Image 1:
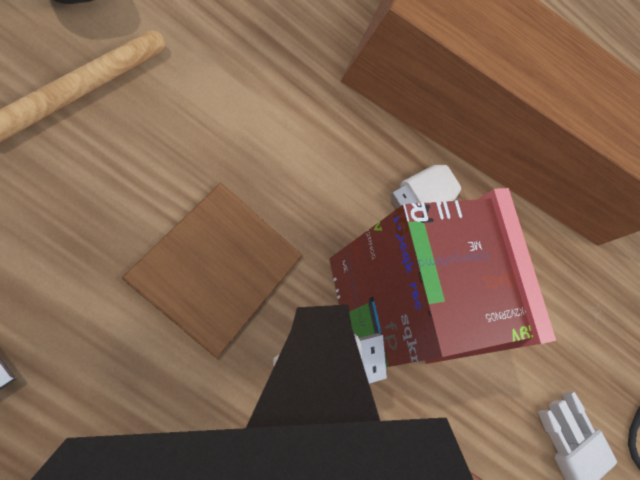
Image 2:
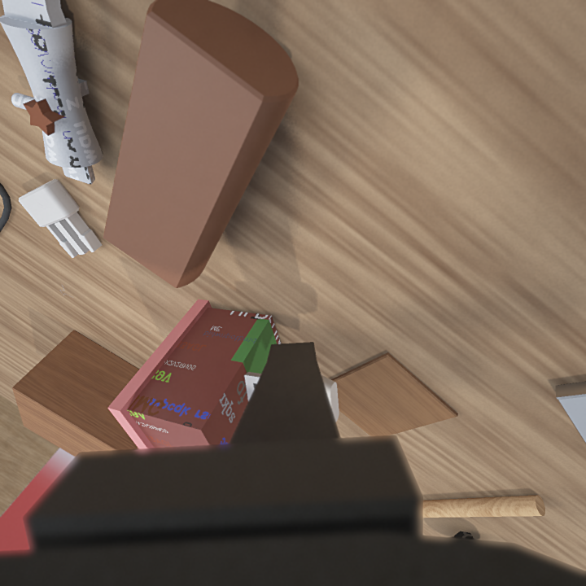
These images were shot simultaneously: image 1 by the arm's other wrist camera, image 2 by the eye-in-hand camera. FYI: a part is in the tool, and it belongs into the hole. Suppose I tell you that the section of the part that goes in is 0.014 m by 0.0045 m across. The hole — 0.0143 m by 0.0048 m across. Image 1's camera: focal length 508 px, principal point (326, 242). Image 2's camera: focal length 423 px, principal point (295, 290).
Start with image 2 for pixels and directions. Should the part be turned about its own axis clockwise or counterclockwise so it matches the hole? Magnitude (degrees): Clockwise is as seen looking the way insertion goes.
Counterclockwise, 22°
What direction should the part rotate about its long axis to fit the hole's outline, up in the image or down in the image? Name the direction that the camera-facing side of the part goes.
Down
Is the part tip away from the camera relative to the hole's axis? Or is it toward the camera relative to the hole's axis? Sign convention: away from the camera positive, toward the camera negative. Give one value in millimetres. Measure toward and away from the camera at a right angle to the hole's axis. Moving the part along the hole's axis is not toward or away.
-16.3
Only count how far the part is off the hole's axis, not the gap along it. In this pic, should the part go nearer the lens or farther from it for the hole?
Farther
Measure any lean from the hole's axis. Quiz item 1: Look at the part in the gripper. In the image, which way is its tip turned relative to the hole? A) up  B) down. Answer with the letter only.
B
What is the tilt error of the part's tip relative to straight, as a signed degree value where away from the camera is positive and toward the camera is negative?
+3°
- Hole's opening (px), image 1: (374, 317)
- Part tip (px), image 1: (381, 354)
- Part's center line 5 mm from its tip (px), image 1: (367, 358)
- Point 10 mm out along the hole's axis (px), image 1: (348, 322)
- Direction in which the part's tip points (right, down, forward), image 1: [0.89, -0.14, 0.43]
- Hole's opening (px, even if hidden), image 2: (255, 386)
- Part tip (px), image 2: (249, 388)
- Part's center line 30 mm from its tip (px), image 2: (322, 400)
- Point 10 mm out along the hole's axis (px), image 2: (276, 390)
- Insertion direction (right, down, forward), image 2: [-0.91, -0.09, 0.42]
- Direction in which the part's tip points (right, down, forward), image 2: [-0.89, -0.04, 0.45]
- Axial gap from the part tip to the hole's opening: 6.2 mm
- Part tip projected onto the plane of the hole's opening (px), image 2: (235, 385)
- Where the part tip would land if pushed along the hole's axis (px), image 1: (397, 351)
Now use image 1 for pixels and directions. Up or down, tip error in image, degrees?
Up 3°
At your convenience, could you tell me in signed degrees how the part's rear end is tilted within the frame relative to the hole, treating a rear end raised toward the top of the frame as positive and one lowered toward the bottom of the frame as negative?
-3°
